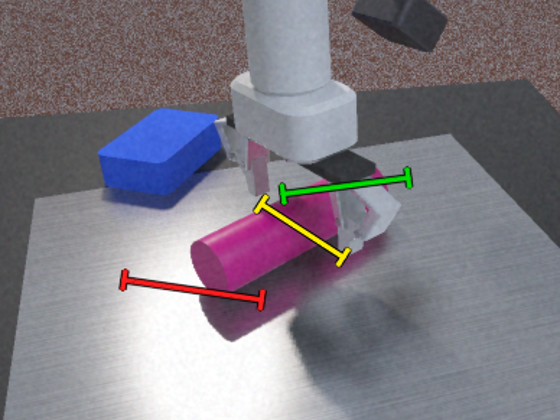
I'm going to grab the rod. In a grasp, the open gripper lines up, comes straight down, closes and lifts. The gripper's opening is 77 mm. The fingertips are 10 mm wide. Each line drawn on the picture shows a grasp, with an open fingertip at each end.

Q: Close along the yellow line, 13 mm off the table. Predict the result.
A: It's held firmly, and lifts cleanly.
